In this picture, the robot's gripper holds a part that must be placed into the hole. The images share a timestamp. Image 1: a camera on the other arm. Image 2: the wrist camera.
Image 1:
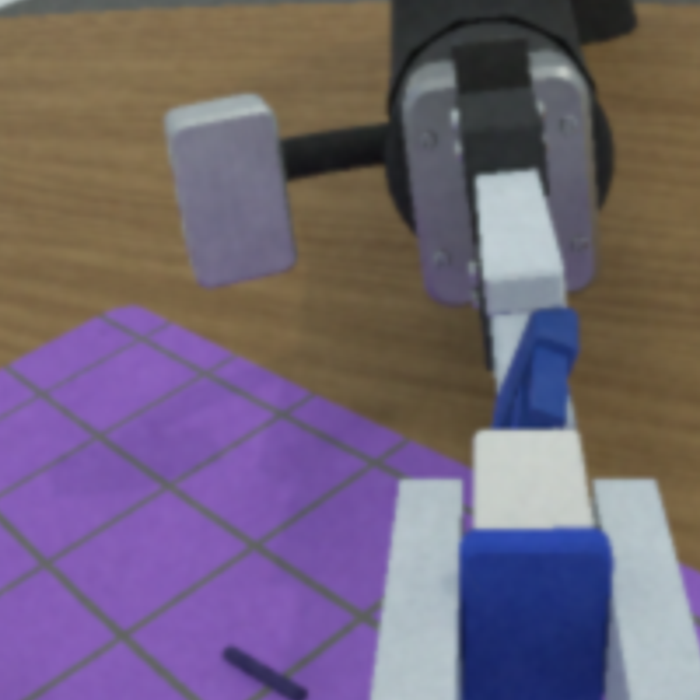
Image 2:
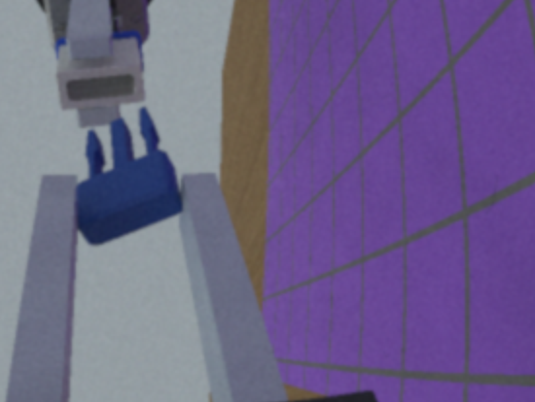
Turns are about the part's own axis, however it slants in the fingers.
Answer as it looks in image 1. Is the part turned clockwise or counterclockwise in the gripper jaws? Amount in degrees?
Clockwise, 25.4 degrees

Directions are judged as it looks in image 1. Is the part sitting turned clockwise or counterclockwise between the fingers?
Clockwise

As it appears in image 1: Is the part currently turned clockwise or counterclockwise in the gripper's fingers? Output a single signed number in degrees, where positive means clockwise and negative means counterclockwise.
25.4

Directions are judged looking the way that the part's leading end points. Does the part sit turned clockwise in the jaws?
No
